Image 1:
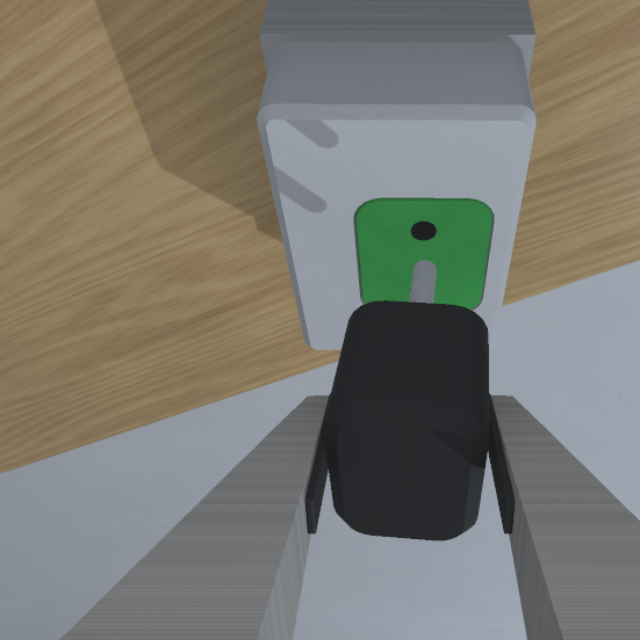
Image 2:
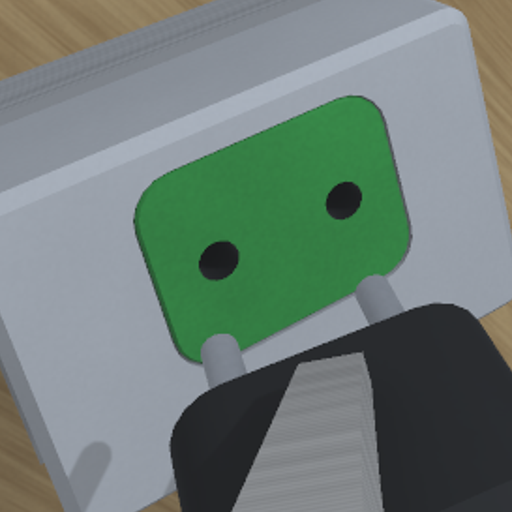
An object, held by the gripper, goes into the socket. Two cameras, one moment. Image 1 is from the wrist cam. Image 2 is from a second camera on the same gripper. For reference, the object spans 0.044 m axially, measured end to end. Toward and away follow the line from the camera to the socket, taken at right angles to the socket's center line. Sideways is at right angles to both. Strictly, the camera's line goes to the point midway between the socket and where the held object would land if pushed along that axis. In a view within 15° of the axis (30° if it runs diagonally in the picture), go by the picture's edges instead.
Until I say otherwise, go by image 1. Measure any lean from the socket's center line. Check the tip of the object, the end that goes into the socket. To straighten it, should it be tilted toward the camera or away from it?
Toward the camera

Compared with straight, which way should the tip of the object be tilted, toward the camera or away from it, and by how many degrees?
Toward the camera, 11°

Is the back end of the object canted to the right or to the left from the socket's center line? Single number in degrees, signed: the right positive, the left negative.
-5

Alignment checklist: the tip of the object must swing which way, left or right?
left

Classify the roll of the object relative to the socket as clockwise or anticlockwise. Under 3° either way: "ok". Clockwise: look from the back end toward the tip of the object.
ok

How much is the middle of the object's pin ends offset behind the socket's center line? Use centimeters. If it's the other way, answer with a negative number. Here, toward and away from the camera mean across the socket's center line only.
-0.65

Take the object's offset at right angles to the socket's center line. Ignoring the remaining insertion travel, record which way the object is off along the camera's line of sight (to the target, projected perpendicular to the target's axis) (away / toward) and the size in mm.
Toward, 6.5 mm

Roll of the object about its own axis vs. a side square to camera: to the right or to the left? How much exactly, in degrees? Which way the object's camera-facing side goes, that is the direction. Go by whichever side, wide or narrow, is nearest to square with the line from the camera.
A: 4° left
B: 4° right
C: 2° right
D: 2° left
A

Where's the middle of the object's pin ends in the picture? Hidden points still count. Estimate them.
(424, 306)

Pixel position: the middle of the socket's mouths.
(422, 262)

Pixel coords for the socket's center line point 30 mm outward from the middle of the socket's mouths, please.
(424, 370)

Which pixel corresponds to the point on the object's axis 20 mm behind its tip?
(416, 376)

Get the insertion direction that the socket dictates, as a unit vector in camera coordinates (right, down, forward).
[0.00, -0.81, 0.58]

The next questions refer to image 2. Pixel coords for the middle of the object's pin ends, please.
(296, 316)

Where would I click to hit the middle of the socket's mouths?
(283, 230)

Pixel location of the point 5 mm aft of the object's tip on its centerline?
(307, 343)

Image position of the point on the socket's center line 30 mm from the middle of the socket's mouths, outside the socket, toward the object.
(388, 337)

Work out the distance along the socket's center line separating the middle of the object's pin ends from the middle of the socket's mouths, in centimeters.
1.87

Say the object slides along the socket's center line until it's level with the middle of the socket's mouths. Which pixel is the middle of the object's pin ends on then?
(239, 251)

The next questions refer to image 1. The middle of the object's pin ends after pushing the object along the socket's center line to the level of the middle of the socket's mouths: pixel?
(423, 241)
